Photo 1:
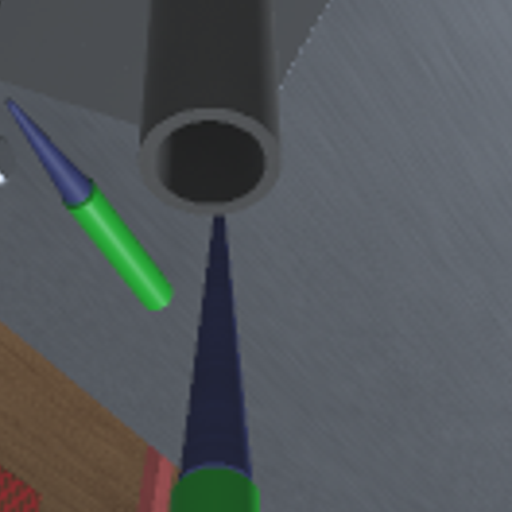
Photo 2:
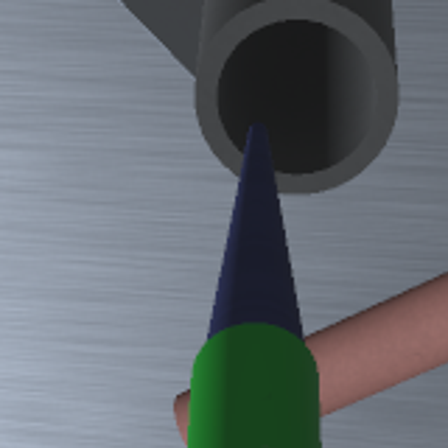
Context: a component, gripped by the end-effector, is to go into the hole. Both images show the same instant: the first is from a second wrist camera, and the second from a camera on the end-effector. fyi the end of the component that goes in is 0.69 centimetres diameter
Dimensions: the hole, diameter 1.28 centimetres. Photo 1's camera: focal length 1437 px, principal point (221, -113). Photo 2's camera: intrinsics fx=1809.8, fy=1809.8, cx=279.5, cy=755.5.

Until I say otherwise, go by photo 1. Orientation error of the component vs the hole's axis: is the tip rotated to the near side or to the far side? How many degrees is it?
Far side, 1°

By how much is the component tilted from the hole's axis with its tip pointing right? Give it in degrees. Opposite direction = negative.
0

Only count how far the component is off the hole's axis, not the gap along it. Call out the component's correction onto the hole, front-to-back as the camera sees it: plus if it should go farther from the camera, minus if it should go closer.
-2.7 mm

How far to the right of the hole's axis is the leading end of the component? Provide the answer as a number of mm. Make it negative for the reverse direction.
+1.1

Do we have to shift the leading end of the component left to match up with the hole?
Yes
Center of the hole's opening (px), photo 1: (210, 163)
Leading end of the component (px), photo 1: (219, 218)
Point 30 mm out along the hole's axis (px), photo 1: (207, 378)
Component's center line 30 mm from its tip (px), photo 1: (216, 447)
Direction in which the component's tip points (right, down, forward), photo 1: [0.01, -0.51, 0.86]
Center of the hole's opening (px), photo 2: (296, 99)
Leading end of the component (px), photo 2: (258, 130)
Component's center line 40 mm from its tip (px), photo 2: (254, 419)
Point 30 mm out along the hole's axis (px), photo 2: (293, 289)
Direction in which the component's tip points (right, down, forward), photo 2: [0.00, -0.69, 0.72]
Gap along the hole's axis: 6.0 mm
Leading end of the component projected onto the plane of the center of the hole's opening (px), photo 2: (259, 97)
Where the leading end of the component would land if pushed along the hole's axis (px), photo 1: (219, 181)

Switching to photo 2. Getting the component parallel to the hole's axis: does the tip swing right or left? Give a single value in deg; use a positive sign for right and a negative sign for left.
+1

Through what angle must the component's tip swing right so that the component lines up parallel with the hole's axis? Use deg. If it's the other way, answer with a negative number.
+1

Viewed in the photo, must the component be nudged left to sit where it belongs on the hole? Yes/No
No

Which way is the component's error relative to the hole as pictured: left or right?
Left

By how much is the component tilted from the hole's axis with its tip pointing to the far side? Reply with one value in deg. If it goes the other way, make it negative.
0
